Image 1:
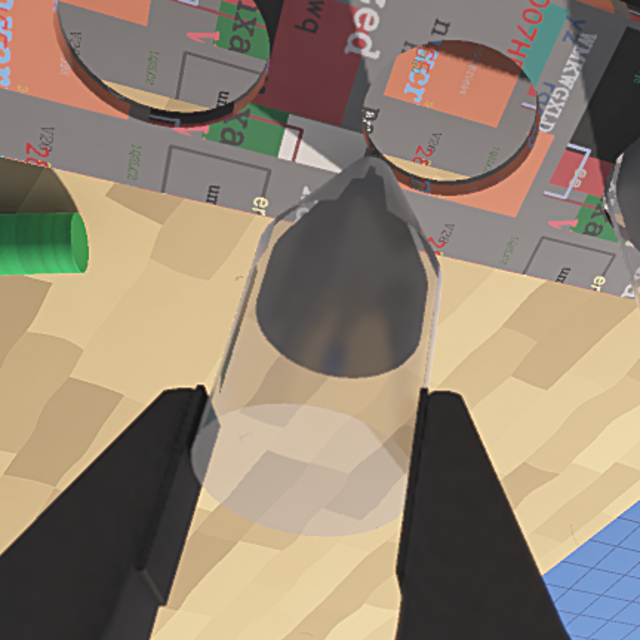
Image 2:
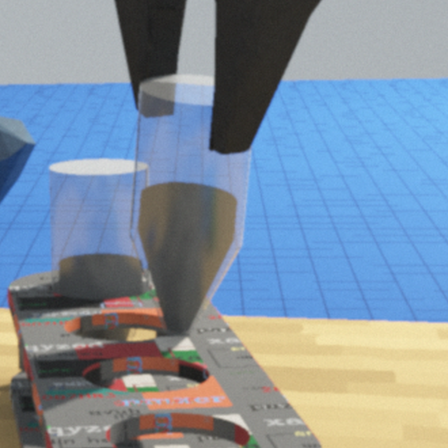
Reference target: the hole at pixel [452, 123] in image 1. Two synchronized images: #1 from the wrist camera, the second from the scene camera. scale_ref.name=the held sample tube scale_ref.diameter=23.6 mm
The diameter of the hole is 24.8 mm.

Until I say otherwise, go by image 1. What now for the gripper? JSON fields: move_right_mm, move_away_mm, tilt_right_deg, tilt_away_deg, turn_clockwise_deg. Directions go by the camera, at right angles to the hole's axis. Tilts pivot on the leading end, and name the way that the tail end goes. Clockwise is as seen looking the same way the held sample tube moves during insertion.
{"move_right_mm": 12.0, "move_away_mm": -6.9, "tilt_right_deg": 10, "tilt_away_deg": 0, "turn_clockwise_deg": 0}
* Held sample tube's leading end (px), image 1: (372, 174)
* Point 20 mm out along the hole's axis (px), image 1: (467, 213)
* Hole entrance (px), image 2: (121, 326)
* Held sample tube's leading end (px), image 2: (177, 331)
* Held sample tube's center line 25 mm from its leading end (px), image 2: (186, 220)
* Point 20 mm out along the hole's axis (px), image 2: (119, 236)
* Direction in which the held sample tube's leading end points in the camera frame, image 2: [-0.04, 0.96, 0.29]
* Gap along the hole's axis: 0.7 mm
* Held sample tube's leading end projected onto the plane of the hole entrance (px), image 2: (177, 333)
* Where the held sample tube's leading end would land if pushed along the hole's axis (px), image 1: (372, 171)
